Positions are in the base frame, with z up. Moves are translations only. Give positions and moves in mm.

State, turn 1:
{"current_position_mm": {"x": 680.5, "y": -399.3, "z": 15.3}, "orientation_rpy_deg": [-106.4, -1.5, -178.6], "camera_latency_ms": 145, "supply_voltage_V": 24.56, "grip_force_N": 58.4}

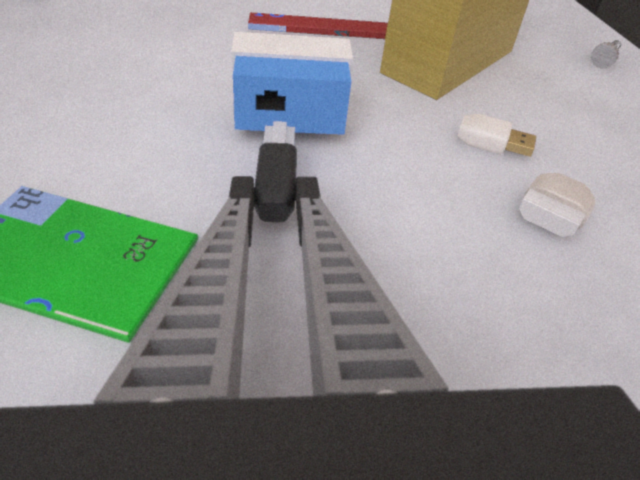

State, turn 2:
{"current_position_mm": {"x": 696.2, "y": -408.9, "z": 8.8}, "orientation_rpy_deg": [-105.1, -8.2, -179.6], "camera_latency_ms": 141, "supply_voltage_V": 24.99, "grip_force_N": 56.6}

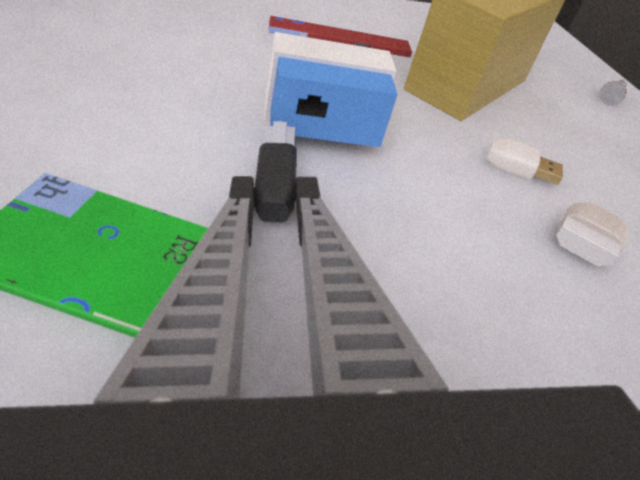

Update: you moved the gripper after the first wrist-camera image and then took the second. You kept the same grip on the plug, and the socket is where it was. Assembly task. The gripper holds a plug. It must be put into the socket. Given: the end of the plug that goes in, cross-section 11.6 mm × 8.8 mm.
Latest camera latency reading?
141 ms
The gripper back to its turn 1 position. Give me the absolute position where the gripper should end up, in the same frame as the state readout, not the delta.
{"x": 680.5, "y": -399.3, "z": 15.3}
